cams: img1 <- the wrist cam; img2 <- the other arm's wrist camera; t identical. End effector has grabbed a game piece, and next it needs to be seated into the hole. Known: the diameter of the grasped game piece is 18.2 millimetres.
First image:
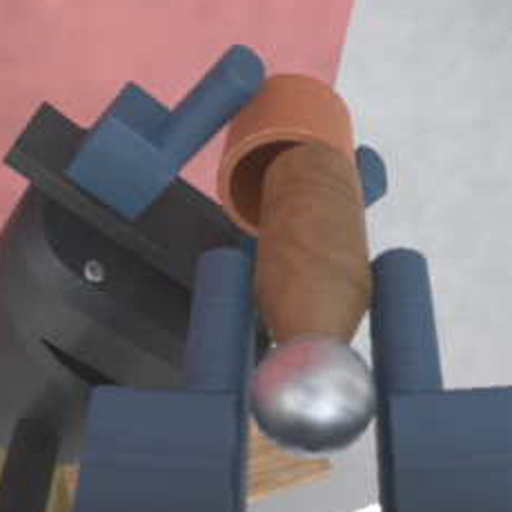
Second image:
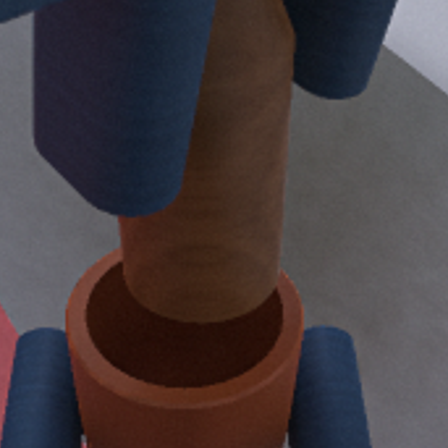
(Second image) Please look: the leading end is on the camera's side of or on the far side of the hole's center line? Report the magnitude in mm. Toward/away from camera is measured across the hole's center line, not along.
far side, 5.1 mm

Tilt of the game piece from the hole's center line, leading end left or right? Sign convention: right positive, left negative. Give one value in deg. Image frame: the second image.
1

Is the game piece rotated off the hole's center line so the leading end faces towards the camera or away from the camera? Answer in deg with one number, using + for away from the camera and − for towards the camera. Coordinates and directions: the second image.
-1
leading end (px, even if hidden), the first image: [312, 184]
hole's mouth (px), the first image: [286, 190]
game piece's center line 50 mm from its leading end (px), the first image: [312, 397]
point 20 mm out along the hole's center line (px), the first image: [283, 259]
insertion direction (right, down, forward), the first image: [-0.01, -0.53, 0.85]
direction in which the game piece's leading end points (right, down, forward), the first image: [-0.01, -0.51, 0.86]
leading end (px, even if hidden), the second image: [201, 269]
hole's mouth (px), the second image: [184, 309]
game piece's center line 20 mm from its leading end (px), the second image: [199, 122]
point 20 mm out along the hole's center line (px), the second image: [183, 166]
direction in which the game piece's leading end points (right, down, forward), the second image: [0.03, 0.79, 0.62]
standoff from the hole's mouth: 1.4 mm
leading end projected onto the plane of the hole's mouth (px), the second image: [201, 278]
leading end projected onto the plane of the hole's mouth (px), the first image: [312, 180]

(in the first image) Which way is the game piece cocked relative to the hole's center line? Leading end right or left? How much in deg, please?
0°
